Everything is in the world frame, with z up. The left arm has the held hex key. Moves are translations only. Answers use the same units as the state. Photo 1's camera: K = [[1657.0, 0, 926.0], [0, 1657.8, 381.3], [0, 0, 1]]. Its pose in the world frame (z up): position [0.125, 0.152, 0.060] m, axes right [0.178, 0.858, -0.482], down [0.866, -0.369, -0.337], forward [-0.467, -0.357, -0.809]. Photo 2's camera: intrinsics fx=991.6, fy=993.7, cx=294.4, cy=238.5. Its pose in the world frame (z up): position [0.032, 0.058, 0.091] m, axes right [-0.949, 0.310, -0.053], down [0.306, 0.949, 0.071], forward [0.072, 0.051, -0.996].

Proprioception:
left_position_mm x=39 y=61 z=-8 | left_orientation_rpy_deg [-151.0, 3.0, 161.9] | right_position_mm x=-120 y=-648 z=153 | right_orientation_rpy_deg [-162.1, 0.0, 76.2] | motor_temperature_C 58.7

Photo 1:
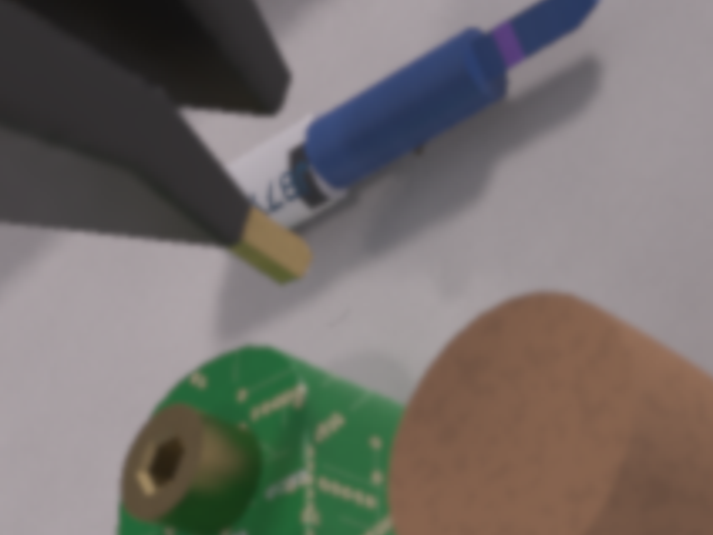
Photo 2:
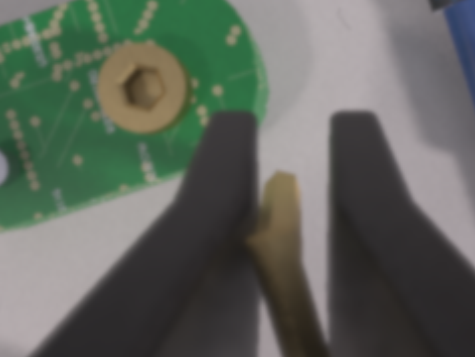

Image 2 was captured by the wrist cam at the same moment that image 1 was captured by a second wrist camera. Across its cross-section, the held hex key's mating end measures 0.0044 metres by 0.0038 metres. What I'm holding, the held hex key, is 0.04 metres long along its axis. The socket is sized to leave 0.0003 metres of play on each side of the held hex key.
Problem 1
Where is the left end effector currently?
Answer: x=39 y=61 z=-8
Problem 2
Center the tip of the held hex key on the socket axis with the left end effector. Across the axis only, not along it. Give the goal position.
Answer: x=51 y=45 z=-8
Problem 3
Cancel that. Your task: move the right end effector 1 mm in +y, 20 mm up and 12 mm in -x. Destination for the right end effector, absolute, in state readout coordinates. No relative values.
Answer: x=-132 y=-647 z=173
